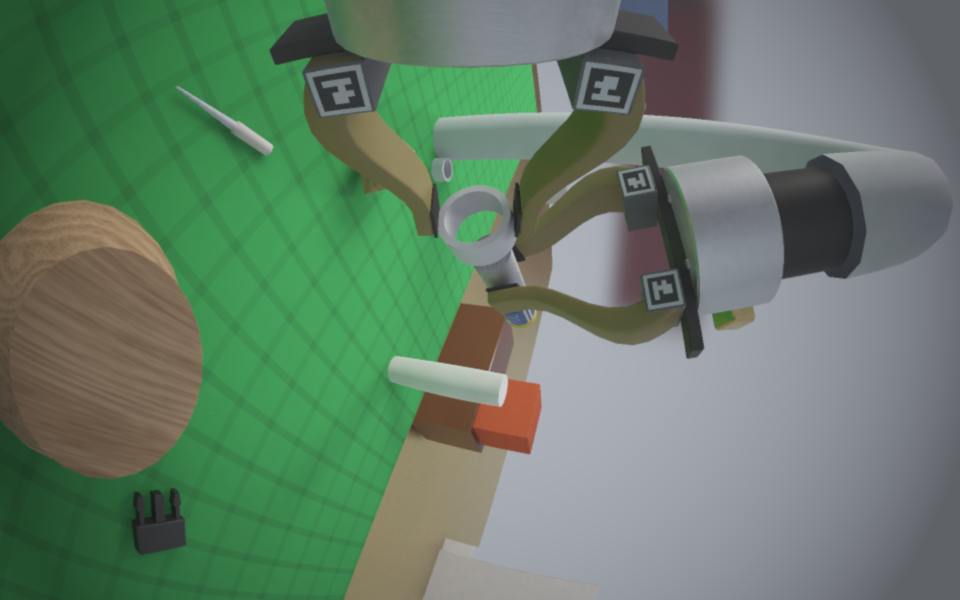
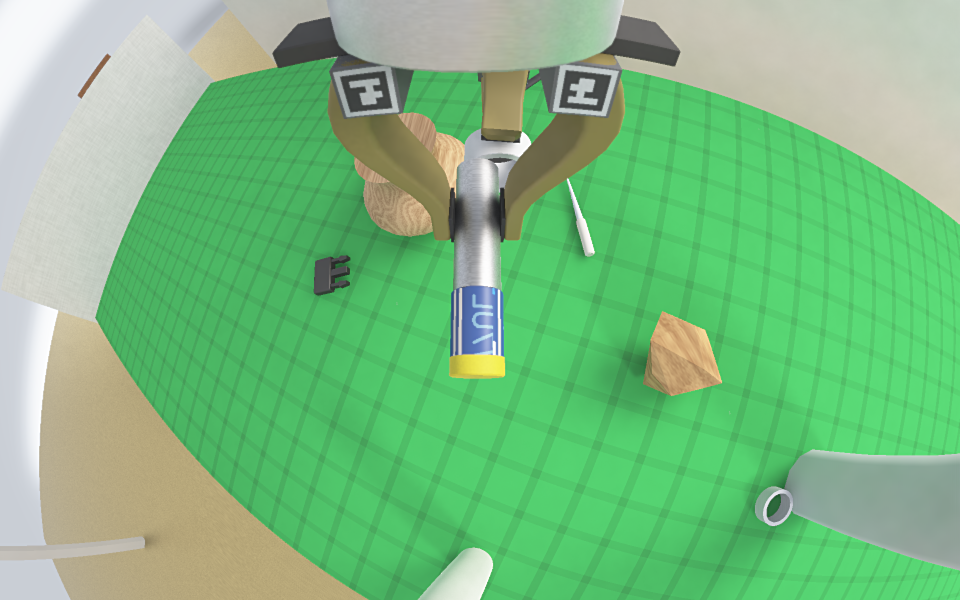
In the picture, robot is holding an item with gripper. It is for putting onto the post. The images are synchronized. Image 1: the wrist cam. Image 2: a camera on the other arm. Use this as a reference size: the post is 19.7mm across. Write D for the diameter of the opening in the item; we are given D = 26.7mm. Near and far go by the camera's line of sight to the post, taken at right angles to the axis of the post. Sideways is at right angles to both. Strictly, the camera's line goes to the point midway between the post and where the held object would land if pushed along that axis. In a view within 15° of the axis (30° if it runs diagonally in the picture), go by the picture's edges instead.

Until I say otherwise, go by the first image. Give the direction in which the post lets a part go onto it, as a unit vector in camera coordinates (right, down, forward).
[0.25, 0.33, 0.91]
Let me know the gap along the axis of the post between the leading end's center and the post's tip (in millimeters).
0 mm
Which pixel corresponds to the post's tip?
(490, 252)
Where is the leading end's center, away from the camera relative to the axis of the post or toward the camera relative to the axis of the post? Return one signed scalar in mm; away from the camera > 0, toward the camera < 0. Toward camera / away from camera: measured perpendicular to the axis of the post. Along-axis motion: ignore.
11
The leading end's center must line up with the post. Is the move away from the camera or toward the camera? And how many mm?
toward, 11 mm
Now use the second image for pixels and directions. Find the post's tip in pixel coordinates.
(477, 170)
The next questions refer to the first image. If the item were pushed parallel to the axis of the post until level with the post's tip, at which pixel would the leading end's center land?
(482, 234)
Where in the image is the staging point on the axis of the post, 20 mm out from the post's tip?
(479, 231)
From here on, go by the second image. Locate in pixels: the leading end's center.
(498, 174)
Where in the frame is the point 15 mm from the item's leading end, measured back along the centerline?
(497, 150)
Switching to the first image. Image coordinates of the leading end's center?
(482, 234)
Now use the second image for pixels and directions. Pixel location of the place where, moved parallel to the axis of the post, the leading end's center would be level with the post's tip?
(498, 174)
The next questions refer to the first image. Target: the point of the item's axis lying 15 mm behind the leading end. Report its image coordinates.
(474, 218)
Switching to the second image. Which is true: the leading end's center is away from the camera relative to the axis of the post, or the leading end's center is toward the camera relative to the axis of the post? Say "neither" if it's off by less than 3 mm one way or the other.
away
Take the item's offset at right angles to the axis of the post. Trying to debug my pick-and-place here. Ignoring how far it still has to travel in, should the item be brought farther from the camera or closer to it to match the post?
Closer
